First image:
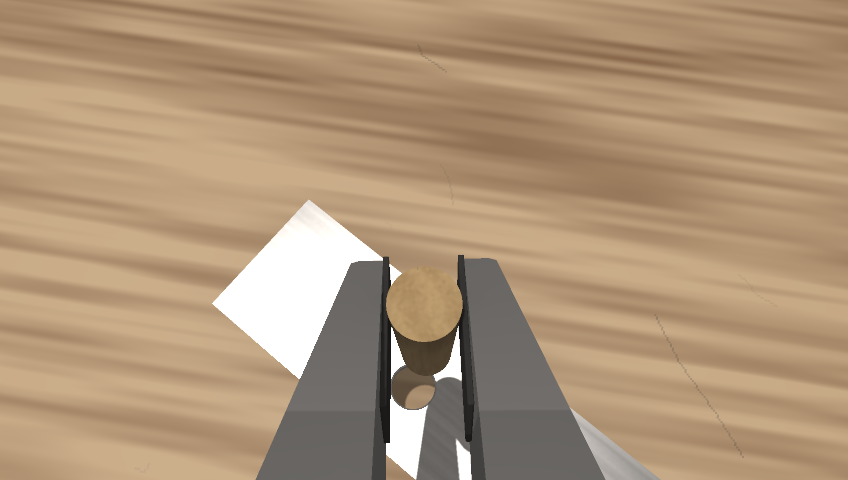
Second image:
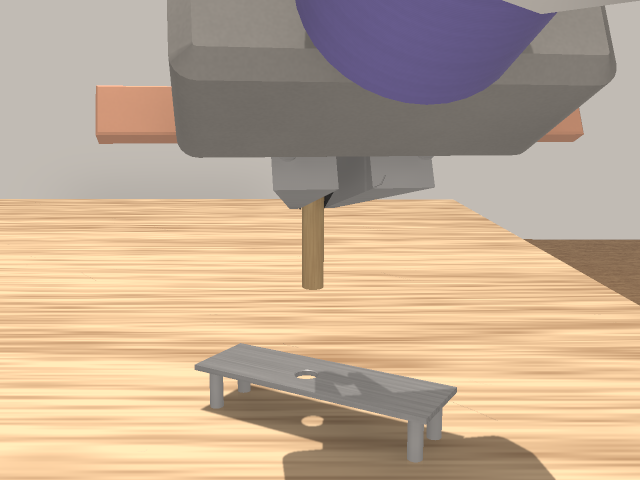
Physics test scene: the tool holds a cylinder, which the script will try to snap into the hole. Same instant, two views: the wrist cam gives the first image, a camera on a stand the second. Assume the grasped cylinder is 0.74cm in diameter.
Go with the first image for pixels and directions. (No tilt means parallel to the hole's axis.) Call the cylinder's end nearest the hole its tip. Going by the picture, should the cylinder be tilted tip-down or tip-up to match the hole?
tip-down
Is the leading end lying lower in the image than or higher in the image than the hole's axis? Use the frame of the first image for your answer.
higher
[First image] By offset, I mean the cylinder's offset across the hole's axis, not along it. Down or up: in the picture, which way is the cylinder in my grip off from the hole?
up
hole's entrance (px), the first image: [413, 386]
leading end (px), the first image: [426, 350]
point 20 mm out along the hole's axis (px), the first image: [410, 371]
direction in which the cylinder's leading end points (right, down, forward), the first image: [0.01, 0.26, 0.97]
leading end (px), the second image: [312, 286]
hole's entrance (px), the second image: [306, 374]
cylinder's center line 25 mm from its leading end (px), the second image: [313, 215]
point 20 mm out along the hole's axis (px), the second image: [306, 319]
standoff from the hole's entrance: 3.1 cm
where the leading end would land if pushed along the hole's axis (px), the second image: [312, 372]
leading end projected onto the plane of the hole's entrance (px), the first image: [426, 378]
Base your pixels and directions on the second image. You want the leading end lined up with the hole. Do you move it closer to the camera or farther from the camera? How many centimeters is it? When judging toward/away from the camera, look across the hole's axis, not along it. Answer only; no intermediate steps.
closer, 0.2 cm
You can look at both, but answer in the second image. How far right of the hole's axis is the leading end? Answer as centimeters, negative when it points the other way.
0.2
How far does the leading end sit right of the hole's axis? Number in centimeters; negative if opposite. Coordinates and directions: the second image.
0.2
